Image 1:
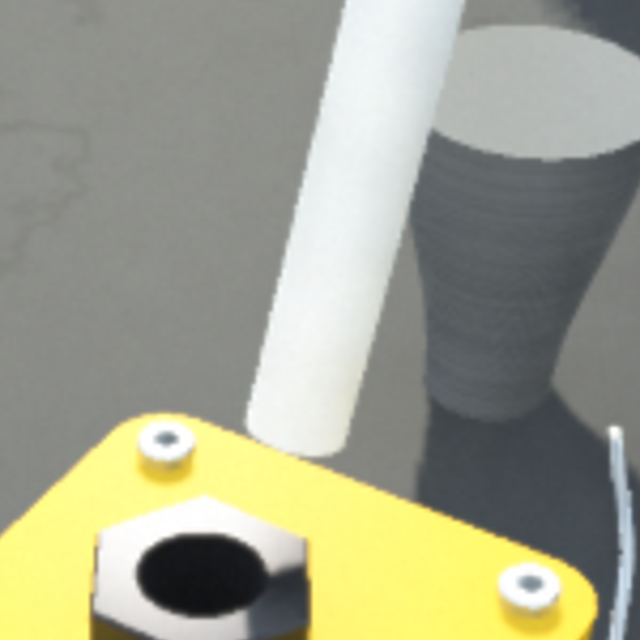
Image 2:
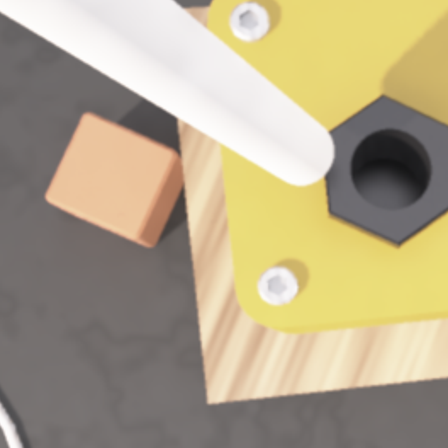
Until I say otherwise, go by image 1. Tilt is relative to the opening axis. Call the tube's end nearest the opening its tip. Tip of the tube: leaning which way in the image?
Left
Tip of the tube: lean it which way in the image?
Right
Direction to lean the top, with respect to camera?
Toward the camera.
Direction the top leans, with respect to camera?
Away from the camera.
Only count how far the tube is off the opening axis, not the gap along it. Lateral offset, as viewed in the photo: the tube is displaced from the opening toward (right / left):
Right
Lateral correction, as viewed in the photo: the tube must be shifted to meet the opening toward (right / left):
Left
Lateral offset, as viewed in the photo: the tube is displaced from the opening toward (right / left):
Right
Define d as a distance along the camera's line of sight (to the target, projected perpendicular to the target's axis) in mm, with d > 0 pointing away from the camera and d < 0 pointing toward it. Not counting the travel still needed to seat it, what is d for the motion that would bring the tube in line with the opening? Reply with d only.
-8.9
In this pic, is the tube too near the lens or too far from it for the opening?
Too far
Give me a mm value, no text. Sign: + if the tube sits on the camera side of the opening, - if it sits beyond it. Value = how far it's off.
-8.9
